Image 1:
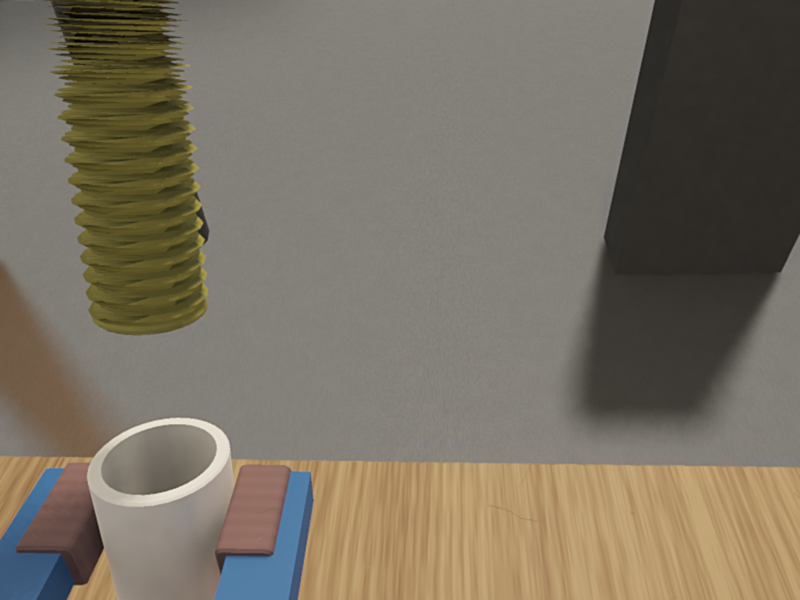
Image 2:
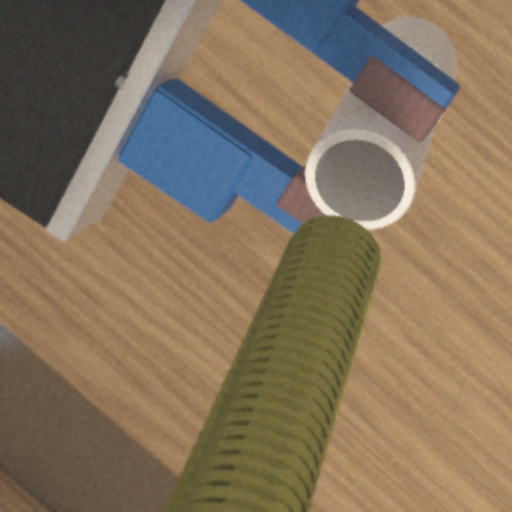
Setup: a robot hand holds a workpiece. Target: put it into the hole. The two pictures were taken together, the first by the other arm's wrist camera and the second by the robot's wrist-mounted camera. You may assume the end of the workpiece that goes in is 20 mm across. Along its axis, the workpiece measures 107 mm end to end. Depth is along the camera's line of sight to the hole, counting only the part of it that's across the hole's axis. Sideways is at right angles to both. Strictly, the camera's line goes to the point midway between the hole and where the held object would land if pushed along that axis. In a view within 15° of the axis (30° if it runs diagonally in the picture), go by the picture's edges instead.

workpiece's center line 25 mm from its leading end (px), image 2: (311, 319)
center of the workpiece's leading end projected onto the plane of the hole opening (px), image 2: (361, 192)
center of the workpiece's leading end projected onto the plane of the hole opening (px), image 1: (175, 451)
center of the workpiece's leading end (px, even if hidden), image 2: (336, 253)
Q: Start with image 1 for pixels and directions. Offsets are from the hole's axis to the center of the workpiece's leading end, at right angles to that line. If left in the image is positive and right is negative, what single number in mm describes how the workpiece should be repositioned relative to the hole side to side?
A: +3 mm
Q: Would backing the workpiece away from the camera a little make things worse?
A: Yes
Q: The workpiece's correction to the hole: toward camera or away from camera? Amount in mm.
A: Toward camera, 1 mm.
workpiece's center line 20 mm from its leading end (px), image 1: (138, 203)
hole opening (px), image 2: (360, 181)
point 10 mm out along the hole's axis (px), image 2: (352, 199)
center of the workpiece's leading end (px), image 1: (151, 312)
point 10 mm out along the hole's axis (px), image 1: (152, 414)
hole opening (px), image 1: (160, 456)
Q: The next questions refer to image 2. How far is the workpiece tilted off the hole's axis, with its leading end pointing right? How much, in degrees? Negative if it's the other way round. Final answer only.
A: -1
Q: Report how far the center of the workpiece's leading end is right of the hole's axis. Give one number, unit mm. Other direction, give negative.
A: 1
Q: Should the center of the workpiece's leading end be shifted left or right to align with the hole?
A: left
